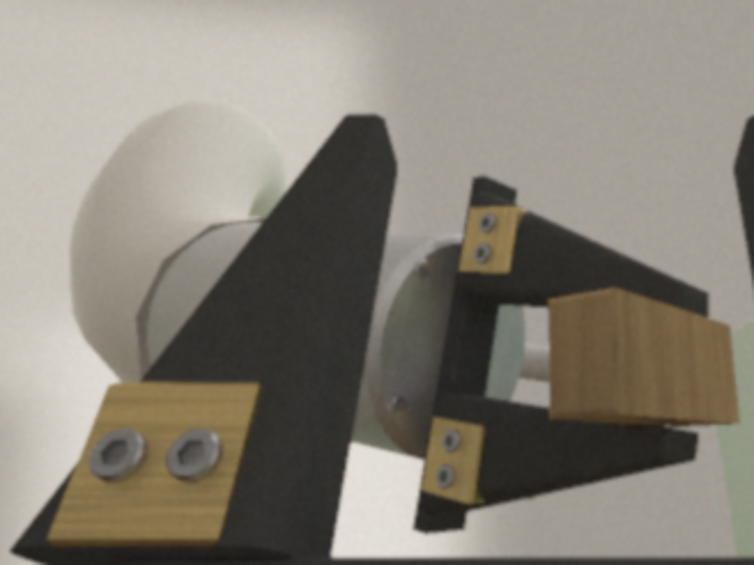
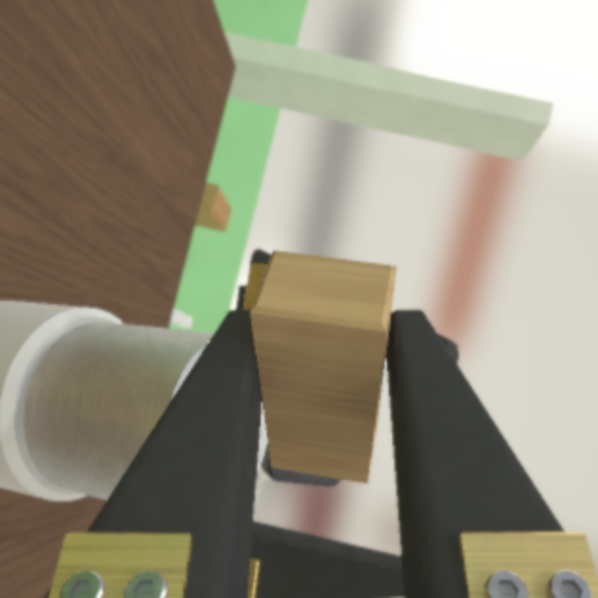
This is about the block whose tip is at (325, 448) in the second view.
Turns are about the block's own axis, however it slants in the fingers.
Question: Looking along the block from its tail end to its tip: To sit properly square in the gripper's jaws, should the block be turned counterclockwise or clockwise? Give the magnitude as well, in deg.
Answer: counterclockwise, 11°
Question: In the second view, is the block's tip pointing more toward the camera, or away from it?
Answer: away
